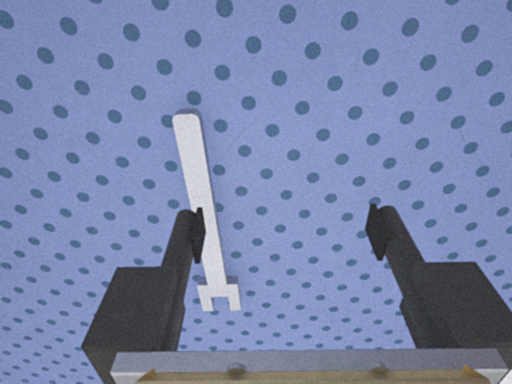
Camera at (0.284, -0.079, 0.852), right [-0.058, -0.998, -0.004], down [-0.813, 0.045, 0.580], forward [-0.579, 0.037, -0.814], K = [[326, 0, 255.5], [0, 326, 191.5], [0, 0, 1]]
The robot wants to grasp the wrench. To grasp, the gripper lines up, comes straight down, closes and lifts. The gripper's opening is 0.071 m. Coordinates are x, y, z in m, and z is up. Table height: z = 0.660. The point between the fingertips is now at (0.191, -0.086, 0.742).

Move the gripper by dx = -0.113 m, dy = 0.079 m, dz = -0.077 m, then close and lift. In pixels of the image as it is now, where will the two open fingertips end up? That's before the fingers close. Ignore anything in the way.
(143, 266) and (227, 265)

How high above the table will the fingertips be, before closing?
0.005 m

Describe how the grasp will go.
It's held firmly, and lifts cleanly.
